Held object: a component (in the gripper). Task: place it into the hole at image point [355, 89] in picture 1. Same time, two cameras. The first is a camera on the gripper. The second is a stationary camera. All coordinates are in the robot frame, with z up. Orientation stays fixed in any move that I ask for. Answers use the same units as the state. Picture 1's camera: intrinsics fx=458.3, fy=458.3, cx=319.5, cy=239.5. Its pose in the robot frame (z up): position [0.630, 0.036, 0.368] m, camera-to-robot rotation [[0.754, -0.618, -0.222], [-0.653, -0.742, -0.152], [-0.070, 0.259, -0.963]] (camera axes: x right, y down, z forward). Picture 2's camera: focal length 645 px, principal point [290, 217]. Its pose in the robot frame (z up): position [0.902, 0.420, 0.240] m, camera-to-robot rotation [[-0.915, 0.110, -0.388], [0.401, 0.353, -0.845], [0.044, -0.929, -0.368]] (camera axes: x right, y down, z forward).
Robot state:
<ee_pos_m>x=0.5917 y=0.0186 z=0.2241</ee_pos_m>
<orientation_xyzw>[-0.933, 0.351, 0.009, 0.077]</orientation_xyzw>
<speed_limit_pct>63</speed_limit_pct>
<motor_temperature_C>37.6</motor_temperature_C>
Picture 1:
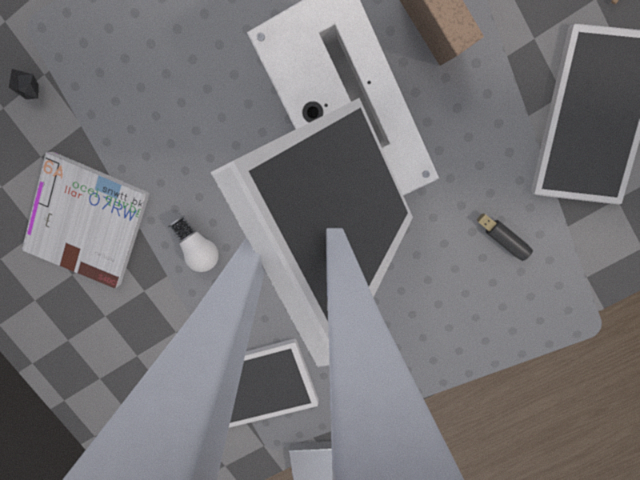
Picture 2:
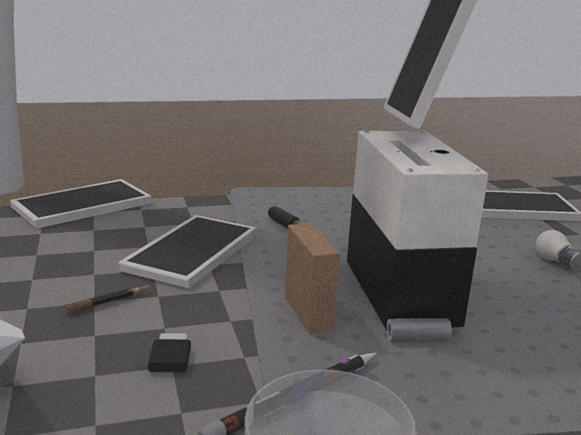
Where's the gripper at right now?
x=0.5917 y=0.0186 z=0.2241
